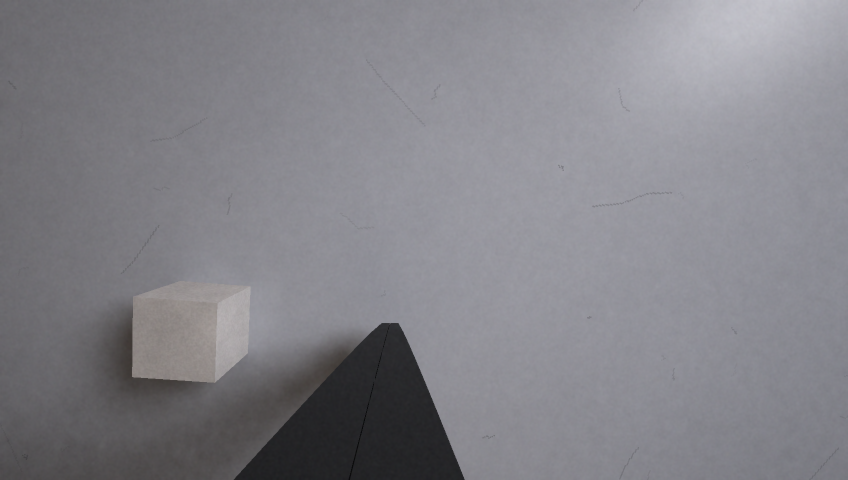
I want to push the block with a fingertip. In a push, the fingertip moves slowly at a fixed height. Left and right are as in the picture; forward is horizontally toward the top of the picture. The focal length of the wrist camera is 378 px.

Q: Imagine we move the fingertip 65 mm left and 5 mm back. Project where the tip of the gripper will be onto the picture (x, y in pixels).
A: (216, 355)

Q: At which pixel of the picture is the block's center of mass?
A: (196, 327)

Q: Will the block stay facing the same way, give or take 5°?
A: No.

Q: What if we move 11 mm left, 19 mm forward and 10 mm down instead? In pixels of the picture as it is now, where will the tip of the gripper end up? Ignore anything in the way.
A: (364, 285)

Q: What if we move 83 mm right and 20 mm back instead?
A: (605, 387)

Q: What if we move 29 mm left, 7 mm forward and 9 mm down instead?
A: (318, 316)
